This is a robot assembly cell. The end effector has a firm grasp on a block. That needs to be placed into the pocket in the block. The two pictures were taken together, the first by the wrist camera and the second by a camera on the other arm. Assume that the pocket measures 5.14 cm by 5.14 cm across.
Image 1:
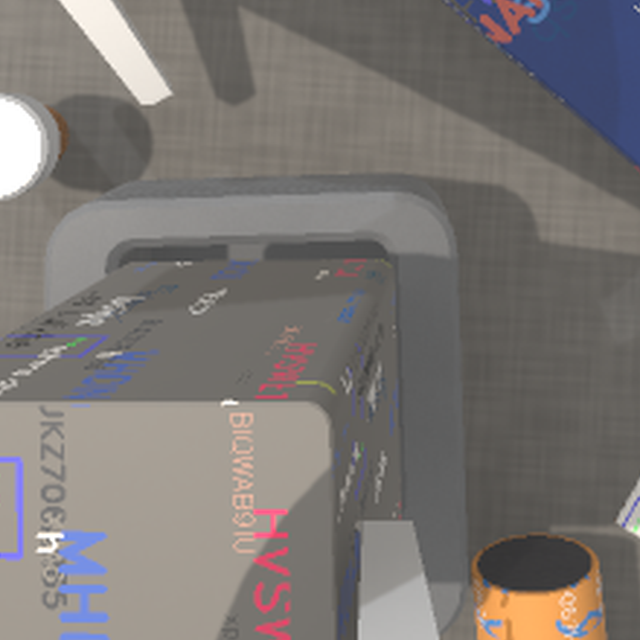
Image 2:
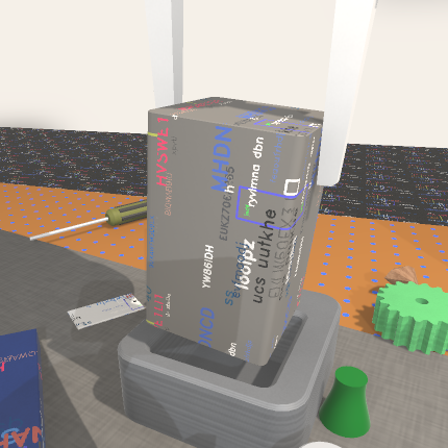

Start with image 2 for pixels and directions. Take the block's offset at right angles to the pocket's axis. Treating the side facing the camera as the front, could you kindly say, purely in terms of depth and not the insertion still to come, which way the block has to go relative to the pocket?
Toward the front

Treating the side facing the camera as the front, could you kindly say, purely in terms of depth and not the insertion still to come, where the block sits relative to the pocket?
Behind it

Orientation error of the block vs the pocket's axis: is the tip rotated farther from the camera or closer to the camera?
Farther

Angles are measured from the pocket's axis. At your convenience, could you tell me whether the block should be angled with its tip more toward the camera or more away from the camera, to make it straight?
Toward

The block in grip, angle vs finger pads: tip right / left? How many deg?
5.3° left

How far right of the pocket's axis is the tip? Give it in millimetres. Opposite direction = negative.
-1.4

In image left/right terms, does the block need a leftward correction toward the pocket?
No
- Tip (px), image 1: (258, 402)
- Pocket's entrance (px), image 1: (254, 383)
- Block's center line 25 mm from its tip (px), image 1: (225, 452)
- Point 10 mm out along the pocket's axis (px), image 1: (248, 401)
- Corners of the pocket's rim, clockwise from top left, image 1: (115, 249), (387, 241), (395, 518), (121, 527)
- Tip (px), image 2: (227, 310)
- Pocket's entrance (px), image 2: (229, 329)
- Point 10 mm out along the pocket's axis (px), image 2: (230, 309)
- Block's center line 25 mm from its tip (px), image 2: (233, 258)
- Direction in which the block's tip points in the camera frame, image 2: [-0.07, 0.89, 0.46]
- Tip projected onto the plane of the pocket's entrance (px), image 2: (226, 328)
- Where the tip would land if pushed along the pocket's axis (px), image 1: (264, 386)
